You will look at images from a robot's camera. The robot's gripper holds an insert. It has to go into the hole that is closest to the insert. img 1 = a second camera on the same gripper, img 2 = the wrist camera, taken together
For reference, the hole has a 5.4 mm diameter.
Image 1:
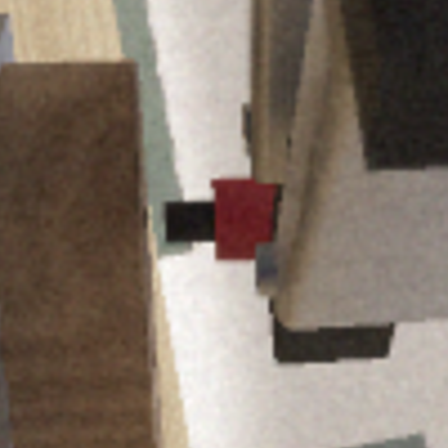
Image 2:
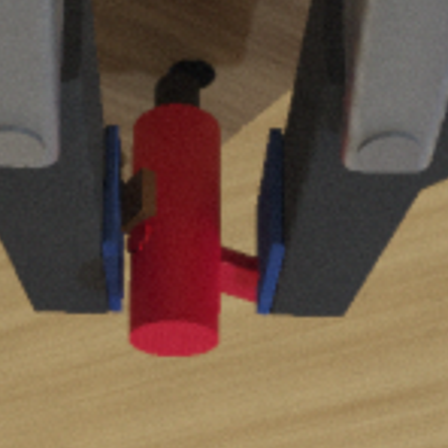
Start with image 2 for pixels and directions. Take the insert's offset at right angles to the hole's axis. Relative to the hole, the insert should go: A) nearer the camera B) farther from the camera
B

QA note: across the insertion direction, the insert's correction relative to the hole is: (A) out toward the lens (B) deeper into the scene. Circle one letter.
B

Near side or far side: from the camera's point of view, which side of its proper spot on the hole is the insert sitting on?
Near side

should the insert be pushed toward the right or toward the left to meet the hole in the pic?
toward the right
